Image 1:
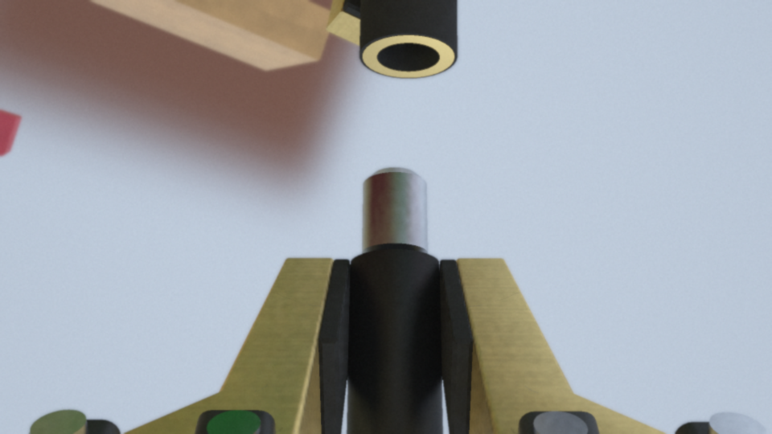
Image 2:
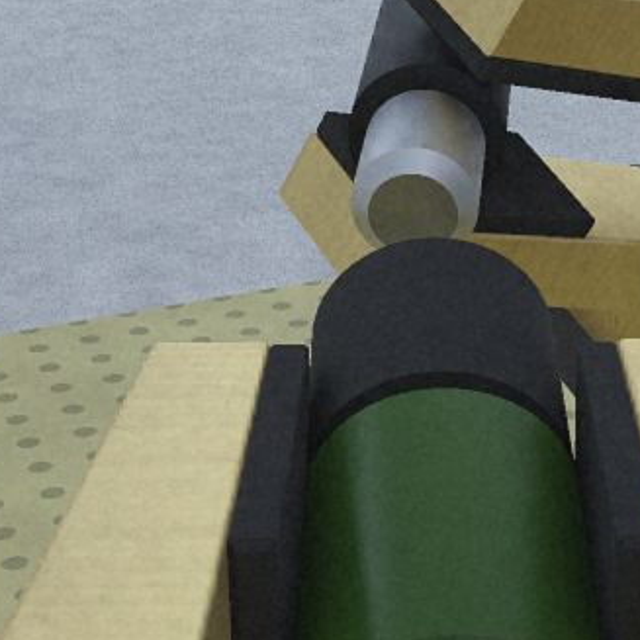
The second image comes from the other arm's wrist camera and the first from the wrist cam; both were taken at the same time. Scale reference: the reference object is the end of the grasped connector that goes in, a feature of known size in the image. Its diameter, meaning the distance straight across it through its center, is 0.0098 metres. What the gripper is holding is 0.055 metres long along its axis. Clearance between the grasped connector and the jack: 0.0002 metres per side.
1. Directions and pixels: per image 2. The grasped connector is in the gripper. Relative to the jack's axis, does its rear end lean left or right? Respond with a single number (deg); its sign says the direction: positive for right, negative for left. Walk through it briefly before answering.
Tip at x=412, y=214
30 mm back along its center line: x=439, y=63
If it were straight, that would be at x=405, y=51
The difference has a component of 33.5 px right
At about 11.09 px/mm, that's 33.5 / 11.09 = 3.0 mm
Its rear end leans asin(3.0 / 30) = 6° that way, so its tip points left
=> 6

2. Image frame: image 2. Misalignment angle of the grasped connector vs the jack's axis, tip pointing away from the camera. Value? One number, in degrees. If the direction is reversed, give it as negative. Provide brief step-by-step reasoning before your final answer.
Tip at x=412, y=214
30 mm back along its center line: x=439, y=63
If it were straight, that would be at x=405, y=51
The difference has a component of 13.2 px farther from the camera
At about 10.12 px/mm, that's 13.2 / 10.12 = 1.3 mm
Its rear end leans asin(1.3 / 30) = 2° that way, so its tip points closer to the camera
=> -2

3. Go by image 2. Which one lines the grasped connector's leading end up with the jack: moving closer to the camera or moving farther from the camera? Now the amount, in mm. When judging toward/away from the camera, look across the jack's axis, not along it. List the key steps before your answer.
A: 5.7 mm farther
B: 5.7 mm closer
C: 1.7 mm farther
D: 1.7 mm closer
Image 2: tip at x=412, y=214, jack at x=432, y=341
Image 1: tip at x=394, y=176, jack at x=408, y=57
Let g be the gap along the axis, d the offset away from image 2's camera, and s the offset to the right in image 2
s ≈ -0.9 mm
In image 2 it looks 9.7 mm out along the axis: 0.55 g - 0.83 d - 0.01 s = 9.7
In image 1 it looks 17.9 mm out along the axis: 0.89 g - 0.23 d - 0.39 s = 17.9
Solving: g = 20.2 mm, d = 1.7 mm
=> D
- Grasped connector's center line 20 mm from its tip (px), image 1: x=394, y=303
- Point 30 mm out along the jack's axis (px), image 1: x=406, y=239
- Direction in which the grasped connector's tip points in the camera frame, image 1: [0.00, -0.93, 0.36]
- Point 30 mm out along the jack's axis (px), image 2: x=420, y=134
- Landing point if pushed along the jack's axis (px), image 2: x=419, y=363
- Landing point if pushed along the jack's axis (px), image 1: x=396, y=57

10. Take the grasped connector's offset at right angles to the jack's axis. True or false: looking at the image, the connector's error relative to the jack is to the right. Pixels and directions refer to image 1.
False

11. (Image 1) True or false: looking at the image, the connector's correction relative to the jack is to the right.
True
